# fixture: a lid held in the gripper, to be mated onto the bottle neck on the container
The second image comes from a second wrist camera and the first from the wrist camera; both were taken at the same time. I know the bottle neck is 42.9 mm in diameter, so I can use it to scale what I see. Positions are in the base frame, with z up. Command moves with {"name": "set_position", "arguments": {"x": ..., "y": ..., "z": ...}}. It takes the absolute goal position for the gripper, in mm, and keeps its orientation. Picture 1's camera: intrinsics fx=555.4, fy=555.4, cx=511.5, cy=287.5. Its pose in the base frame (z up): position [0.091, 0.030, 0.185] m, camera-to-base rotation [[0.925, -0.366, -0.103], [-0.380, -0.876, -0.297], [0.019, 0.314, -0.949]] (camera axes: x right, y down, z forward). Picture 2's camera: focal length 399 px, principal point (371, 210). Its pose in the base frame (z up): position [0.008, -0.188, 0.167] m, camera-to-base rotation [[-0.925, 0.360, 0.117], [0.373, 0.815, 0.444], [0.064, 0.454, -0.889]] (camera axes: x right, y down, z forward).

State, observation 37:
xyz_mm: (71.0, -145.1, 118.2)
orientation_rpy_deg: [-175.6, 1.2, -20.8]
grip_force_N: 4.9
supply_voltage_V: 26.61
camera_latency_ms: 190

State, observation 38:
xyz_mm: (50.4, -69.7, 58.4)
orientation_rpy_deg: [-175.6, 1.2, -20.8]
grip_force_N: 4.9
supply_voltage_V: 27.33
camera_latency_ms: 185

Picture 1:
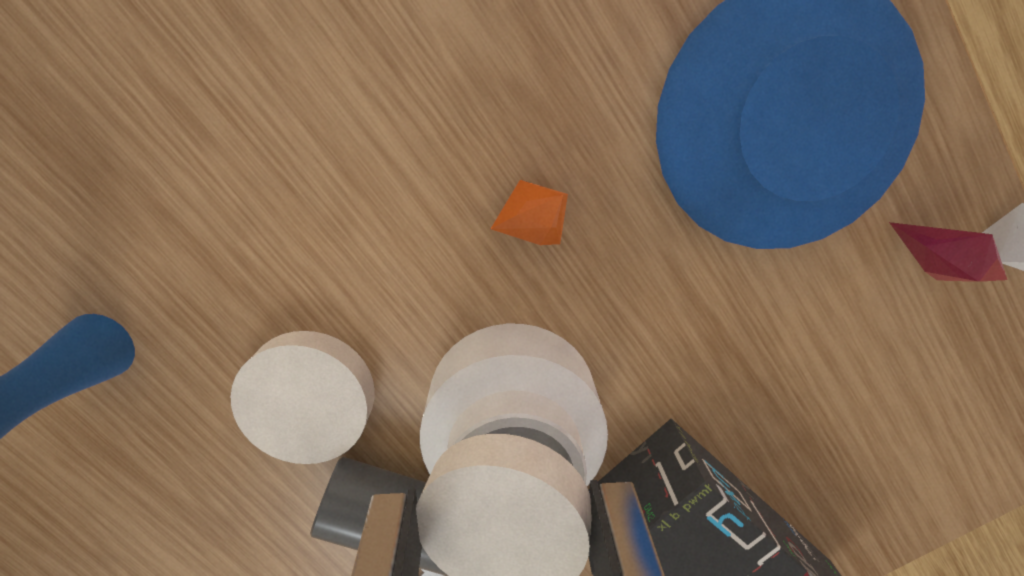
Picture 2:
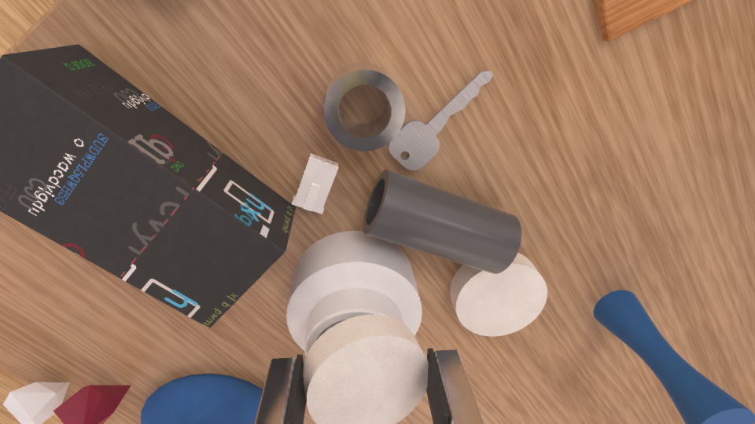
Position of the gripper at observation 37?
(71.0, -145.1, 118.2)
